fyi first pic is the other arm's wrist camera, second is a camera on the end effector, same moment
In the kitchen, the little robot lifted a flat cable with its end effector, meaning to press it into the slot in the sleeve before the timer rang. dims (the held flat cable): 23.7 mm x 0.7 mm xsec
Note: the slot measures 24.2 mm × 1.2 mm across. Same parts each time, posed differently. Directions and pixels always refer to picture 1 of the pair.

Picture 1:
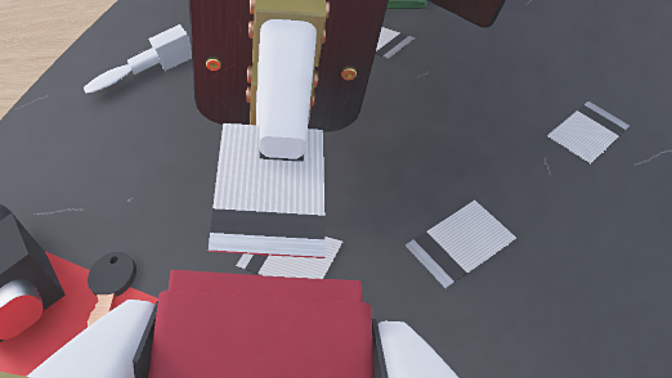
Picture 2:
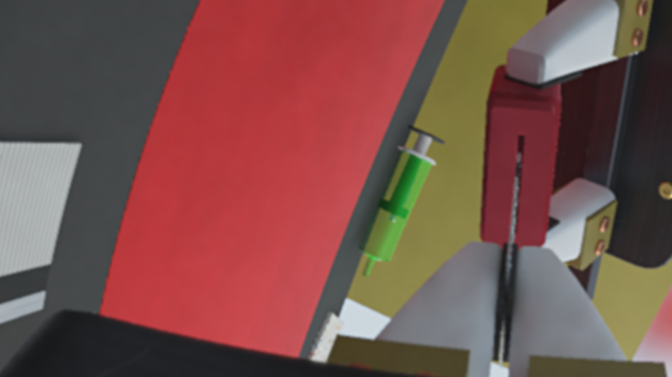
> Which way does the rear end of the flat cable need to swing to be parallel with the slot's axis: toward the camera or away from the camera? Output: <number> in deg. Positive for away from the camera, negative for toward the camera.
0
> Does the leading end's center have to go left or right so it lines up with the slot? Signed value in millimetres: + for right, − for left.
0.0
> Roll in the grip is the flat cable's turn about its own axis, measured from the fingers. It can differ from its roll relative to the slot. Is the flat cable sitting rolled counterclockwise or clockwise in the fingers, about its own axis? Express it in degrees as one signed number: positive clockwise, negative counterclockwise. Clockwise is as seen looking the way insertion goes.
0
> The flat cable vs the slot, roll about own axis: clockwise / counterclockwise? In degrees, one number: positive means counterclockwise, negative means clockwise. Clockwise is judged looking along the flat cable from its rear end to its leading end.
0
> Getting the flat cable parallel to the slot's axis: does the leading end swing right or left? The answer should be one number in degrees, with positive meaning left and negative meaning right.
0
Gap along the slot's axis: 8.0 mm

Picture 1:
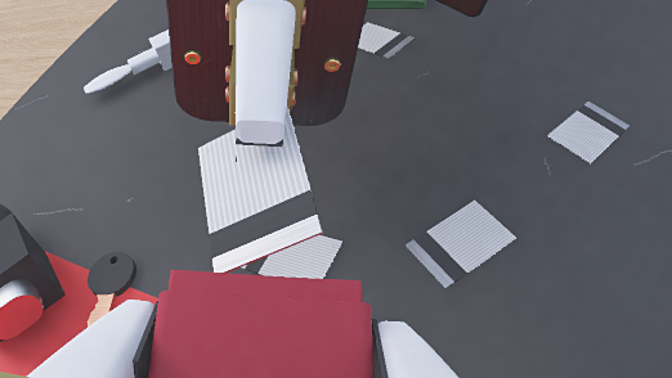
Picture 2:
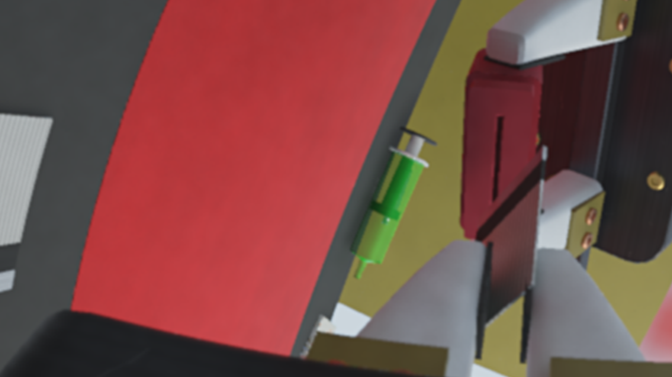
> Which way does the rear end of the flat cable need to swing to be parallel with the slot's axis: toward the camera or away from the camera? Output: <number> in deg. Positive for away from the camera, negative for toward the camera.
-1
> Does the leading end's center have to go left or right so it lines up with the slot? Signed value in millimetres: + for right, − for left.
0.0
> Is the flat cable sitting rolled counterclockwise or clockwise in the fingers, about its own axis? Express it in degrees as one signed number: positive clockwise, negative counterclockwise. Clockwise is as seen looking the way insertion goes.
30
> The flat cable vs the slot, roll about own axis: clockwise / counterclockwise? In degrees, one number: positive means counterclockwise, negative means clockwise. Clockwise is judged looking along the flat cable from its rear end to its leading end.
-30
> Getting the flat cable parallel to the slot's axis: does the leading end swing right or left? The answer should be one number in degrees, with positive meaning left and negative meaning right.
12
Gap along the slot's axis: 5.9 mm

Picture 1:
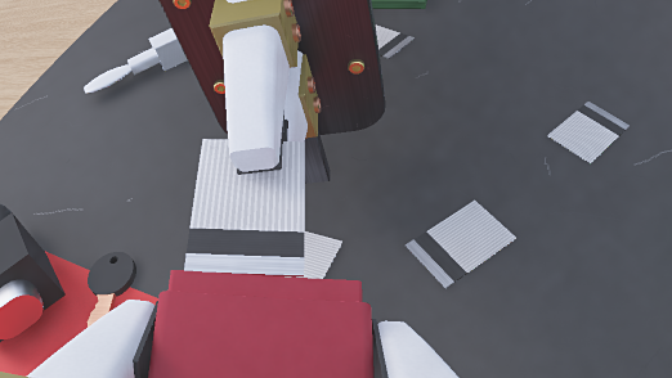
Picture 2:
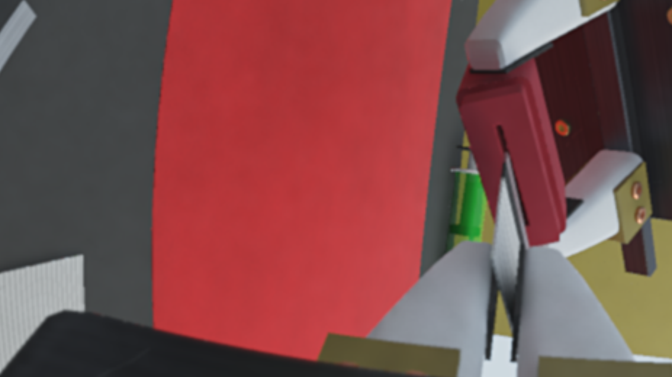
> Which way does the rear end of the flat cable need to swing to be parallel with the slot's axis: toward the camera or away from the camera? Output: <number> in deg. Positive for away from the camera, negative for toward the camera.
0
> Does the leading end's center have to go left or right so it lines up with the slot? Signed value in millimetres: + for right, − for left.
4.4
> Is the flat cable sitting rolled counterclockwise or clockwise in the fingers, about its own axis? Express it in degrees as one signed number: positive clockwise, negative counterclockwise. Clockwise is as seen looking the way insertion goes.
-15
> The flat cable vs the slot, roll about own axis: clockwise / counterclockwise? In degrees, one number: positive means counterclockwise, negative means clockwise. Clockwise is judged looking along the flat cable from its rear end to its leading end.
-3
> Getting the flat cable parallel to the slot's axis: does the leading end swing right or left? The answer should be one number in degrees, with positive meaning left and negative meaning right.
0
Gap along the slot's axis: 3.2 mm

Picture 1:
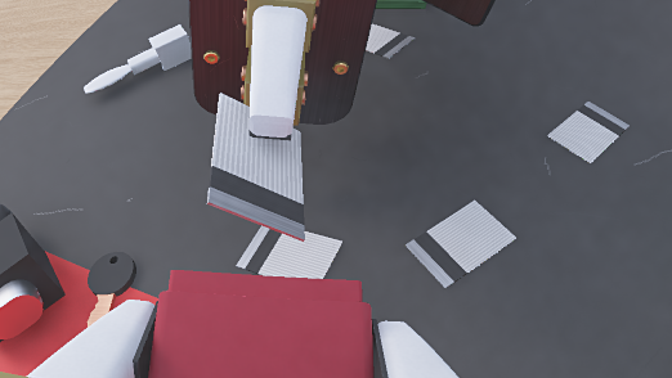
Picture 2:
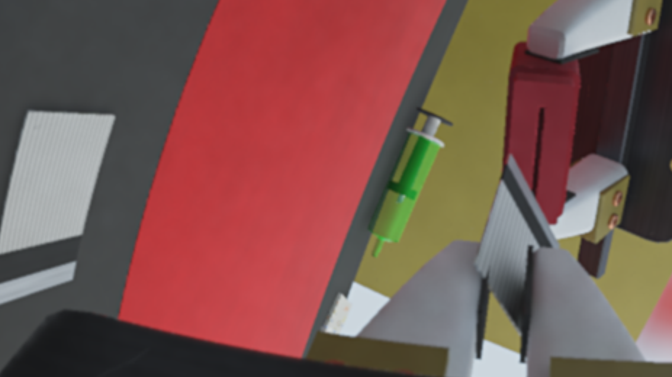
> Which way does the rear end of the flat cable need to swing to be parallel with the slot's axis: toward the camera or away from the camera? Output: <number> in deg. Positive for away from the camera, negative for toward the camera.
-5
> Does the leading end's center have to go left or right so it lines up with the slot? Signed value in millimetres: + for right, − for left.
2.2
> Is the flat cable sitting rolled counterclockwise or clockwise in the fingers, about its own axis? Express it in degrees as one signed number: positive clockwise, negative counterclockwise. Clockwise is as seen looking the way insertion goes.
-30
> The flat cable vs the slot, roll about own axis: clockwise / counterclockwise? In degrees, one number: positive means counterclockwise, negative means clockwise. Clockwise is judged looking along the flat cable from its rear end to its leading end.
30
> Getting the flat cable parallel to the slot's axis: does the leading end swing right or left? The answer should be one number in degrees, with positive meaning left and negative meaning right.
2
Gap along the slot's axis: 15.4 mm

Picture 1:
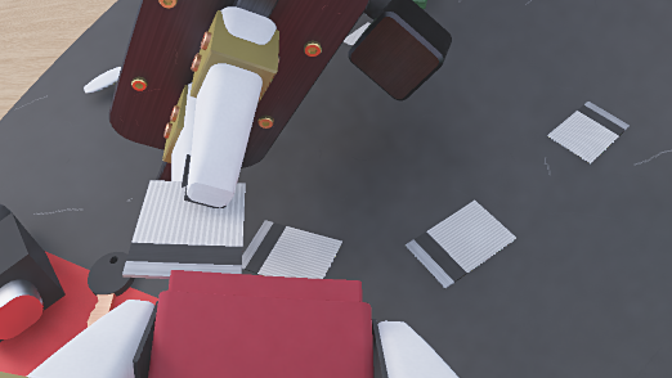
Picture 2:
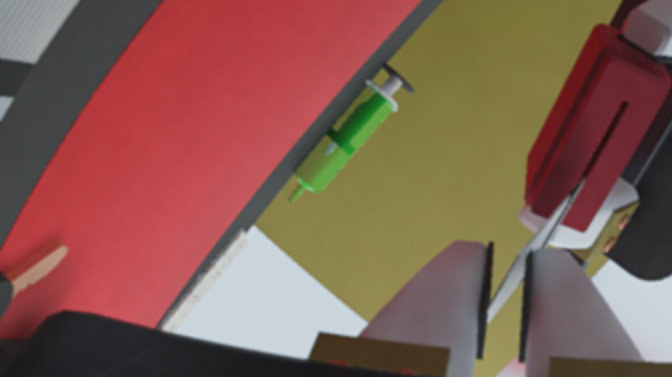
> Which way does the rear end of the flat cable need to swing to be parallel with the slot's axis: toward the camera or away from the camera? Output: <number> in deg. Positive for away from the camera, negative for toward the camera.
-21
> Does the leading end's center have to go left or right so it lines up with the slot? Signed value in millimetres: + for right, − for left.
16.6
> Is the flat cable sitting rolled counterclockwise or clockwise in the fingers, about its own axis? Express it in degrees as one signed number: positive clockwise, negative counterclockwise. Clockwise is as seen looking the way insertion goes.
21
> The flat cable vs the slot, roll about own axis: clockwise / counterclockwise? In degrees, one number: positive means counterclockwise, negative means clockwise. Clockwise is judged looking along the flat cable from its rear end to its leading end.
-1
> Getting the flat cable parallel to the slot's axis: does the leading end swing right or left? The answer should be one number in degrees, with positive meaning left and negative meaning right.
0
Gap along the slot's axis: 1.6 mm
